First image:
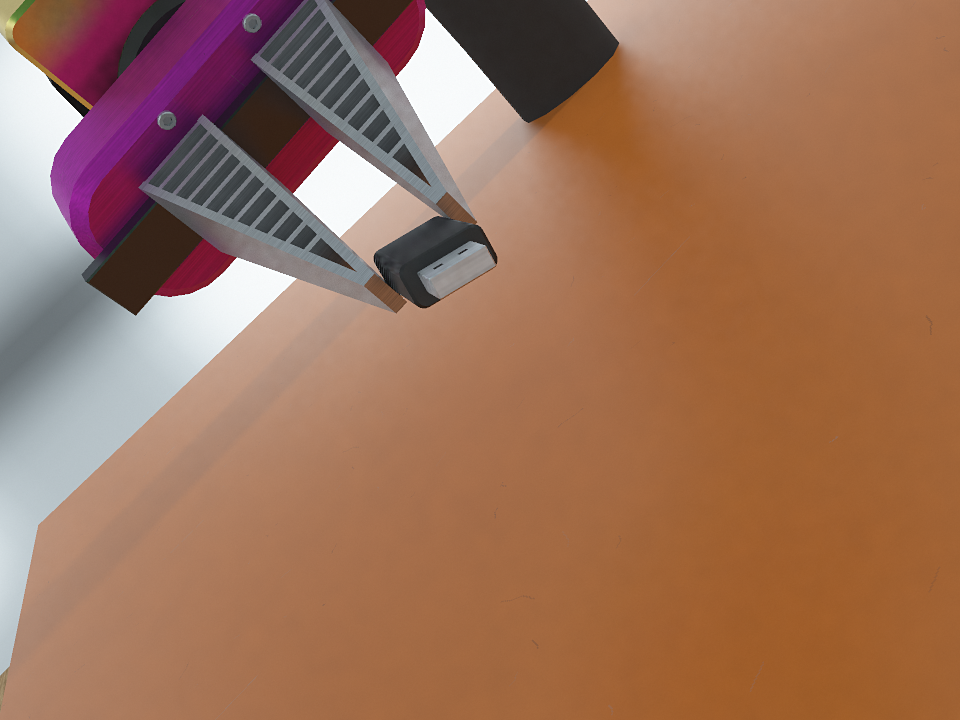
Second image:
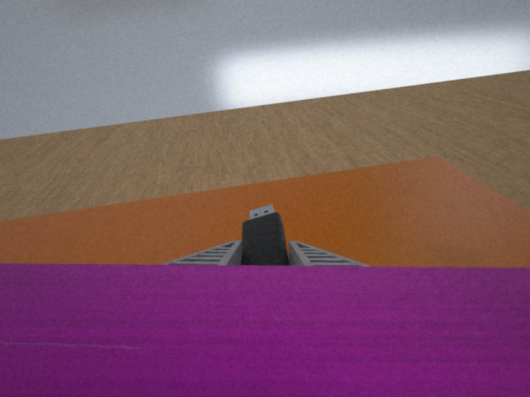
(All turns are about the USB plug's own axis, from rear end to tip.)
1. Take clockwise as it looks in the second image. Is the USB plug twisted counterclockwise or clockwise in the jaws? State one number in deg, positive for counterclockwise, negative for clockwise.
18
